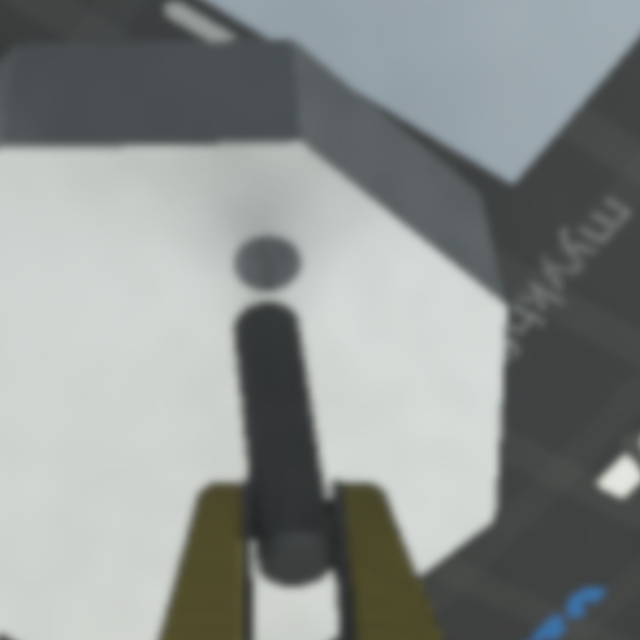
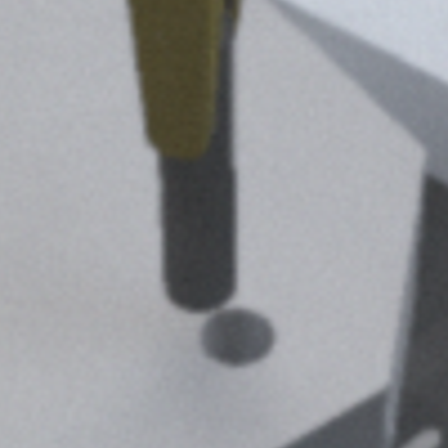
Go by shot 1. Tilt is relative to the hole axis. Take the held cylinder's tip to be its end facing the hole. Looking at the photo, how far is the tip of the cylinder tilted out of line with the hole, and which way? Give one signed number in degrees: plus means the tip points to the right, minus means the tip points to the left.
-2.8°
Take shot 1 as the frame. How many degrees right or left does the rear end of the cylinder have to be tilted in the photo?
2.8° left.
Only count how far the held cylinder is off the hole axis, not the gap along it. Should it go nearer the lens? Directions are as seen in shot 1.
Yes
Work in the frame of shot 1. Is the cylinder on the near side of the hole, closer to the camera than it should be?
No
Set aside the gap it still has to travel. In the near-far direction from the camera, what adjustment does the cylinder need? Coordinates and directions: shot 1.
Move it nearer the camera.
